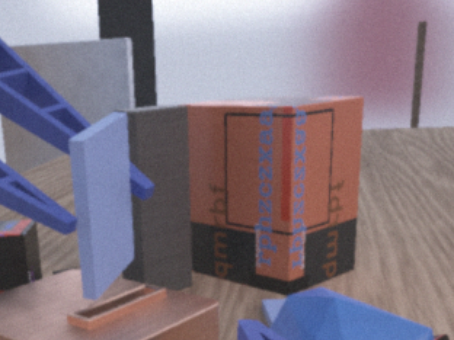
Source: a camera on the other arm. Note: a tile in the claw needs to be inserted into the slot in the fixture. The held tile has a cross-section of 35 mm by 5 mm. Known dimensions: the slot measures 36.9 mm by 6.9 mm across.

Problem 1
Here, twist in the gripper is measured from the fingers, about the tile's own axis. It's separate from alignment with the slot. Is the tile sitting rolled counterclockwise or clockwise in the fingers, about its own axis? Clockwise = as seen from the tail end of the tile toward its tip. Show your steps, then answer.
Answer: Across its tip, its midline runs from (103, 276) to (116, 278)
Square in the fingers, that would run from (105, 275) to (115, 279)
So it's rolled about 20° counterclockwise
Final answer: counterclockwise

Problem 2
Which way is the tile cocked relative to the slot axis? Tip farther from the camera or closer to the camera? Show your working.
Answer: If it were straight, the tile would be seen about 73° from end-on
It's seen about 63° from end-on
Its tail end leans 73 - 63 = 10° closer to the camera, so its tip points farther from the camera
Final answer: farther

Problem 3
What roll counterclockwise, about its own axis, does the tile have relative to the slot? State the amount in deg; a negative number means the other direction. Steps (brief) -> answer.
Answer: Across its tip, its midline runs from (103, 276) to (116, 278)
Matched to the slot, that would run from (105, 275) to (115, 279)
So it's rolled about 20° counterclockwise
Final answer: +20

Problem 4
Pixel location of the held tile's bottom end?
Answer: (110, 277)

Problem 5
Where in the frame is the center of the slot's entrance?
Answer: (118, 300)

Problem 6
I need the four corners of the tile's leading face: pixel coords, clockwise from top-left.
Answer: (122, 257), (134, 258), (96, 300), (83, 298)

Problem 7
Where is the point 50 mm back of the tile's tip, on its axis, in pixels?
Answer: (100, 141)

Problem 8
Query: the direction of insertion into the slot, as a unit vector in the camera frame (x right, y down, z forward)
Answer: [0.05, 0.94, 0.34]

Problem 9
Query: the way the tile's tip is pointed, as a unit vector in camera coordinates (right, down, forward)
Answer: [0.05, 0.87, 0.49]

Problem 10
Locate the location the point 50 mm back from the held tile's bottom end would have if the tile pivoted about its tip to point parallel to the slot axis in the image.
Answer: (100, 136)

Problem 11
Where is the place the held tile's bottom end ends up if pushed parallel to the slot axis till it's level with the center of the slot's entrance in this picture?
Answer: (111, 298)
